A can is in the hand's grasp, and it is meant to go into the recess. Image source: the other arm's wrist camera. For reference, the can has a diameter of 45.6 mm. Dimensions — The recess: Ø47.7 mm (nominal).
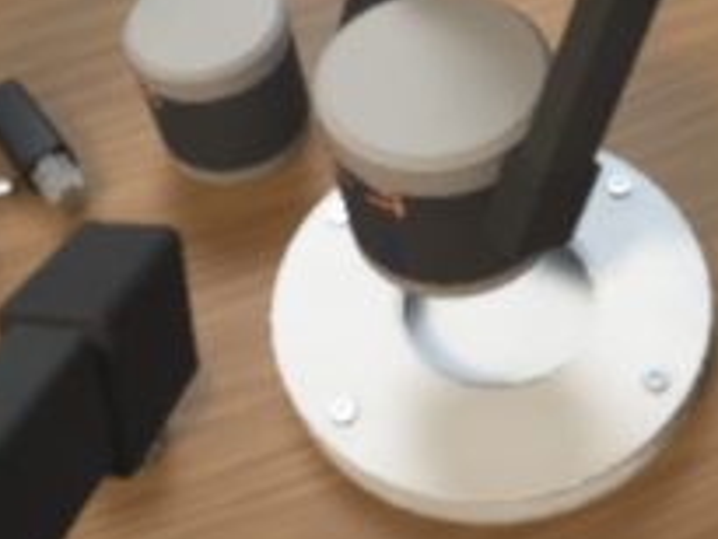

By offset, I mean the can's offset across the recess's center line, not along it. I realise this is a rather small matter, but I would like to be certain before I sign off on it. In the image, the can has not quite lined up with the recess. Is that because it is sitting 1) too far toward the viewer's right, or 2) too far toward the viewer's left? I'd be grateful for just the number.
2
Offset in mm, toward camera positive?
3.6 mm
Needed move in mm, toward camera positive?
-3.6 mm
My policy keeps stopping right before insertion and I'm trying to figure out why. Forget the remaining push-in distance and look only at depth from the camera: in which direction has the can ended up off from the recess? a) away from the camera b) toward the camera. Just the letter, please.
b
